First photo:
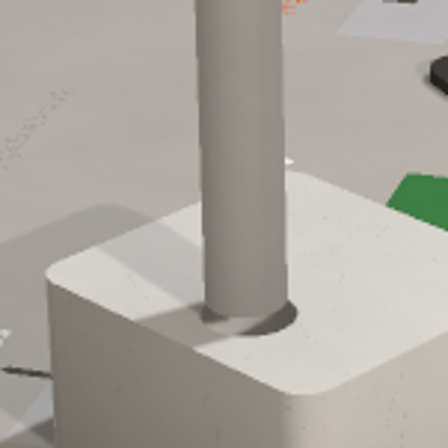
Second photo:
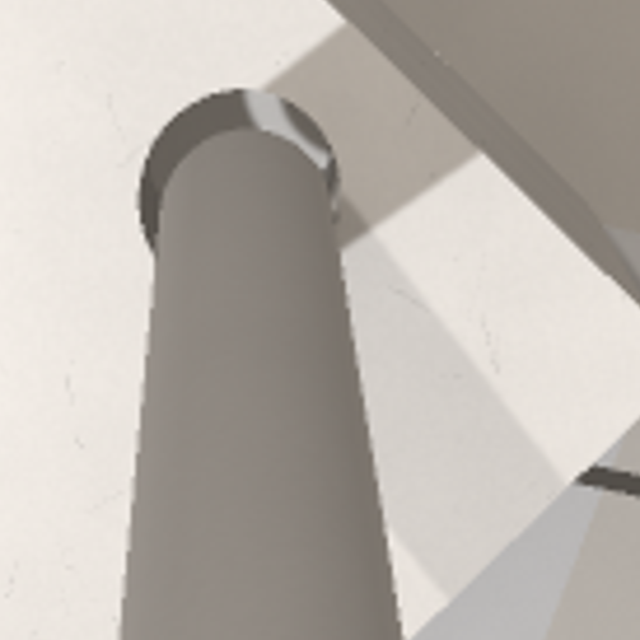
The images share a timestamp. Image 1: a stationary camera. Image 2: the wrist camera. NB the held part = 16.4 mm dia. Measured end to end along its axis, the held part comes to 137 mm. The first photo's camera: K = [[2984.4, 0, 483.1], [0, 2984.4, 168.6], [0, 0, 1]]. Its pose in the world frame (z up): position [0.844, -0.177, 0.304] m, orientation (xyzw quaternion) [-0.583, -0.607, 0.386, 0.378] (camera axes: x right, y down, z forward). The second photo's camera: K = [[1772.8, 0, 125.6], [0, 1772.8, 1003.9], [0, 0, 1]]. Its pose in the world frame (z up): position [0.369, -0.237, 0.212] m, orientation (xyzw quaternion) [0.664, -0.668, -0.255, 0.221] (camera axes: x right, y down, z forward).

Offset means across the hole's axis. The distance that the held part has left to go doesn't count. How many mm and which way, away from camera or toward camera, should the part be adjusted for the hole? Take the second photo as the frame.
1.3 mm toward the camera.
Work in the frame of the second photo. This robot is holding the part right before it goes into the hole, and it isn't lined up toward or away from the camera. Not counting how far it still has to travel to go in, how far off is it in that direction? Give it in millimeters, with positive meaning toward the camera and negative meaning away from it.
-1.3 mm
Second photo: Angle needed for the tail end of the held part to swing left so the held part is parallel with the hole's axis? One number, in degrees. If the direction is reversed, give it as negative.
0
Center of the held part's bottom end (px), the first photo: [246, 298]
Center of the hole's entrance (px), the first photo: [248, 314]
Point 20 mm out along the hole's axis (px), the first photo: [246, 222]
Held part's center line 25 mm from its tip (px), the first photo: [243, 184]
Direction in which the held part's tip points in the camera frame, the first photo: [-0.01, 0.91, 0.42]
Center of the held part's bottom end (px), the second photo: [245, 222]
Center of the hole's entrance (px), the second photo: [239, 200]
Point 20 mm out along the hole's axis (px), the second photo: [240, 265]
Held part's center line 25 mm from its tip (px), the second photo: [248, 309]
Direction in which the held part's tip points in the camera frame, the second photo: [0.04, -0.63, 0.77]
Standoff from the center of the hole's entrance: 2.7 mm
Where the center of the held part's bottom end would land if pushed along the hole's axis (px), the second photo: [245, 214]
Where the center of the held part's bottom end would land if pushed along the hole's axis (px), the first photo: [246, 311]
